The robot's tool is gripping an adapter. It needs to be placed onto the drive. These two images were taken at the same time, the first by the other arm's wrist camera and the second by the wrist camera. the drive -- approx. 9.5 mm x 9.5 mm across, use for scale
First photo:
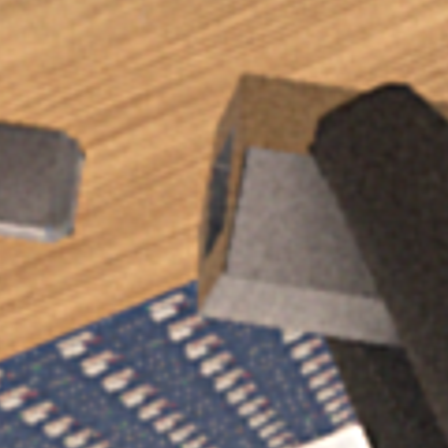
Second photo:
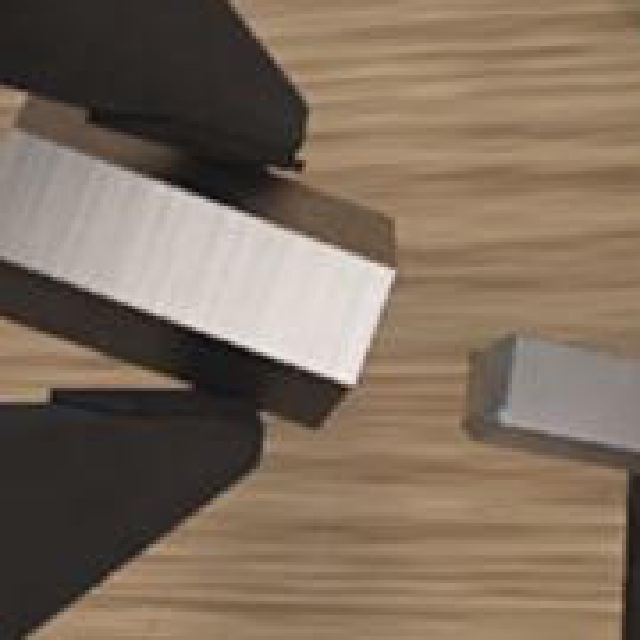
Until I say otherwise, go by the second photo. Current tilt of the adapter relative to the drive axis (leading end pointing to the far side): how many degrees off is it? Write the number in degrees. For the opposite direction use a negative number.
-3

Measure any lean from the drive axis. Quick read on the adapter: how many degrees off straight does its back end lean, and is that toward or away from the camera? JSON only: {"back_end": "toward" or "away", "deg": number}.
{"back_end": "away", "deg": 3}

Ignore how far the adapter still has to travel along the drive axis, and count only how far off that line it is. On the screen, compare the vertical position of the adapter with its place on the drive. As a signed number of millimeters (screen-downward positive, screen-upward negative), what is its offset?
-3 mm

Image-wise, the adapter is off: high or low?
High

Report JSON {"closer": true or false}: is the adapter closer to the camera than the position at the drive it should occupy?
{"closer": false}

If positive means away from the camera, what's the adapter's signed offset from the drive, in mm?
+3 mm

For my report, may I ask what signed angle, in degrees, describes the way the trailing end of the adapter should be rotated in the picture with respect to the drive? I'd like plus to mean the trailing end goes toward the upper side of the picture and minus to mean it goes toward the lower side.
-8°

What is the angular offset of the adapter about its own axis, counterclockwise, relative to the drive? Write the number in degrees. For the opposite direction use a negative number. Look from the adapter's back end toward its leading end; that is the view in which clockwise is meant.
-17
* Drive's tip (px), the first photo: (76, 189)
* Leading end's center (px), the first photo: (219, 195)
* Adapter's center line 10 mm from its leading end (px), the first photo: (331, 212)
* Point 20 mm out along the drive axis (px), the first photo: (309, 222)
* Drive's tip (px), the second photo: (476, 384)
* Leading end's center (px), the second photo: (357, 325)
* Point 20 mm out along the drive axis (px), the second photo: (278, 344)
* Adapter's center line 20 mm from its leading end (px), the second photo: (164, 254)
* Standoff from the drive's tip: 12 mm
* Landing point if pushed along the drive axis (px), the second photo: (474, 349)
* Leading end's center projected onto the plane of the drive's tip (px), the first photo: (83, 175)
